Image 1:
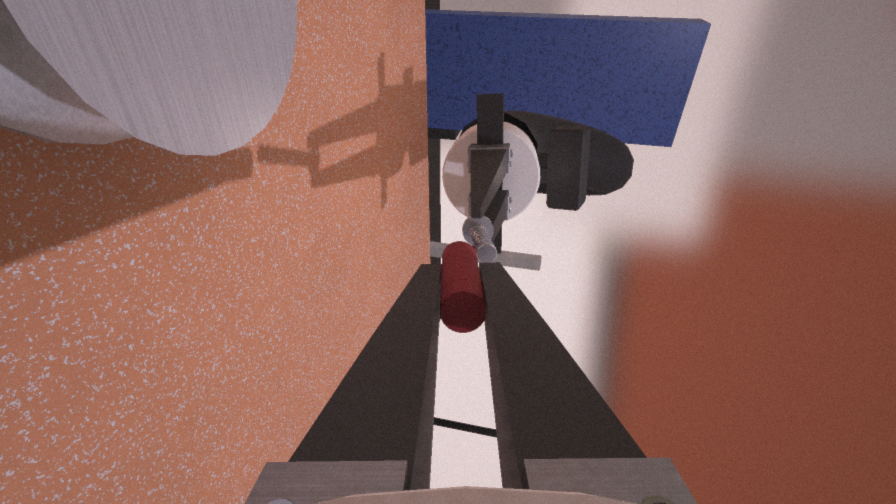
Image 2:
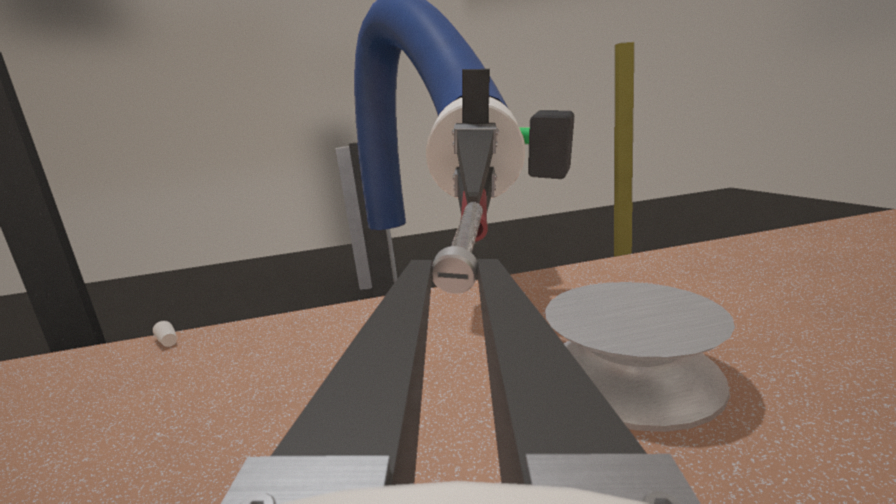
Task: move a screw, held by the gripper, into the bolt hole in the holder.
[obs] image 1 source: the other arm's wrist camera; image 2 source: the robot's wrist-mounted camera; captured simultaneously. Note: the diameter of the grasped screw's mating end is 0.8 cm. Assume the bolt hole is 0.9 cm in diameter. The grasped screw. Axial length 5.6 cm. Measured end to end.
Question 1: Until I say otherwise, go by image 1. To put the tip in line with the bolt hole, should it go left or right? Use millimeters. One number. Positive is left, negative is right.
10.3
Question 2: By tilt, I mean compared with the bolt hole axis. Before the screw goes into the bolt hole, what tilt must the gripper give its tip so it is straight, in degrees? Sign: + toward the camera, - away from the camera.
-6.3°
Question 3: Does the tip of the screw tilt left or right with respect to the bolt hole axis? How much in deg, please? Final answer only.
1.1° right
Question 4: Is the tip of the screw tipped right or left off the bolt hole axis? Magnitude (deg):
1.1° right
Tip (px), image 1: (486,253)
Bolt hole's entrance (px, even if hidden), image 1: (459,257)
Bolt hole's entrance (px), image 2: (473,229)
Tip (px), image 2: (473,210)
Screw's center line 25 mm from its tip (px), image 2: (465,235)
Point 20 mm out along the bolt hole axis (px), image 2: (472,249)
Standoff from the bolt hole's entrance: 2.7 mm
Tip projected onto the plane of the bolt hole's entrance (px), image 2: (473,207)
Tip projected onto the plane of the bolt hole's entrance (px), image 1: (487,256)
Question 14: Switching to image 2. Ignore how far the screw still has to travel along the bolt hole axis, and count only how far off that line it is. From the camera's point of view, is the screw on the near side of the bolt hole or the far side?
The near side.
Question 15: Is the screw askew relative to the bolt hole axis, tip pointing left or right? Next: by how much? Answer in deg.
6.4° right
